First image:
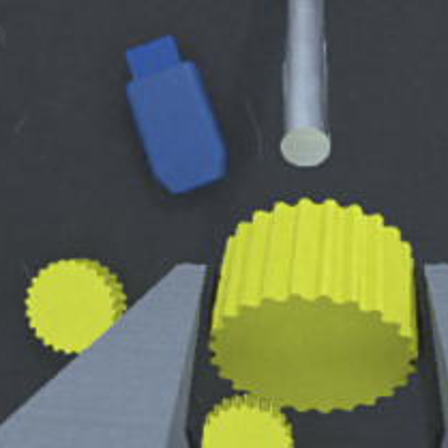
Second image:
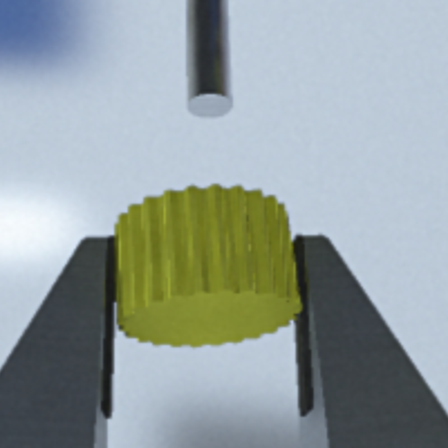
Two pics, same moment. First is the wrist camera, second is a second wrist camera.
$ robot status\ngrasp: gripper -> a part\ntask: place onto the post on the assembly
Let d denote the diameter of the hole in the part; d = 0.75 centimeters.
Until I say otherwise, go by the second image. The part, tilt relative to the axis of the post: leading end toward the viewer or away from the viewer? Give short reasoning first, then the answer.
If it were straight, the part would be seen about 68° from end-on
It's seen about 65° from end-on
Its tail end leans 68 - 65 = 3° toward the viewer, so its leading end points away from the viewer
Answer: Away

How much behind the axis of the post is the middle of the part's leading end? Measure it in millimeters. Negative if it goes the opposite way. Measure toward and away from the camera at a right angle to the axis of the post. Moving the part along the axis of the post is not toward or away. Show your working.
The second image: leading end at (201, 224), post at (209, 106)
The first image: leading end at (318, 267), post at (305, 147)
Let g be the gap along the axis, d the offset away from the second image's camera, and s the offset to the right in the second image
s ≈ -1.4 mm
In the second image it looks 16.3 mm out along the axis: 0.86 g + 0.51 d = 16.3
In the first image it looks 15.3 mm out along the axis: 0.61 g - 0.79 d + 0.04 s = 15.3
Solving: g = 20.9 mm, d = -3.3 mm
Answer: -3.3

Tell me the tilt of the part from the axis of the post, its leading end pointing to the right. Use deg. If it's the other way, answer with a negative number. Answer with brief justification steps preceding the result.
Leading end at (201, 224)
10 mm back along its center line: (207, 291)
If it were straight, that would be at (201, 293)
The difference has a component of 5.6 px to the right
At about 7.54 px/mm, that's 5.6 / 7.54 = 0.7 mm
Its tail end leans asin(0.7 / 10) = 4° that way, so its leading end points to the left
Answer: -4
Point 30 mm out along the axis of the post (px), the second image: (212, 292)
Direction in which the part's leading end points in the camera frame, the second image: [-0.04, -0.79, 0.61]
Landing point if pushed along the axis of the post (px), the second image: (200, 95)
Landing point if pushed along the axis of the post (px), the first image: (316, 164)
